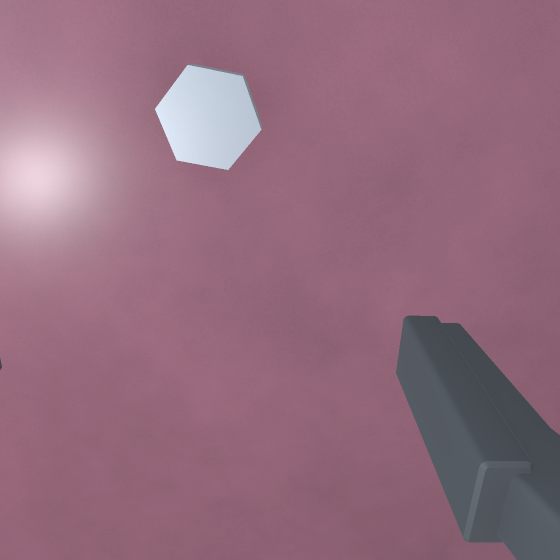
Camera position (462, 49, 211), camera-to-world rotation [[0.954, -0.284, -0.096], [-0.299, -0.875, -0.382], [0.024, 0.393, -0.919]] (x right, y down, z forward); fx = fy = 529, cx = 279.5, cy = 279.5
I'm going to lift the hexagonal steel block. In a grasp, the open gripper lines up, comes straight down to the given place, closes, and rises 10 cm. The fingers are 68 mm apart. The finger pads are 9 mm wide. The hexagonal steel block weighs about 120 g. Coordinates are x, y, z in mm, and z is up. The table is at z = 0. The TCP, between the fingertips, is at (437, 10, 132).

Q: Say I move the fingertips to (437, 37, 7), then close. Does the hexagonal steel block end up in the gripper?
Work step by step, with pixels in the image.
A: Open fingertips: (118, 107) and (304, 113)
Their height above the table: 7 mm
Way in: clear.
The fingers overlap it by 10 mm from their tips.
Width at the pads: 36 mm
Once gripped, the pads press on it about 5° from head-on.
Weight: about 120 g
Center of mass: (210, 116), 2 mm horizontally from the middle of where it's gripped
The pads can hold that.
Answer: Yes

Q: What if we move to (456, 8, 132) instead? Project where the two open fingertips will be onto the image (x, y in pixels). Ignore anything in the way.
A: (103, 314) and (507, 321)
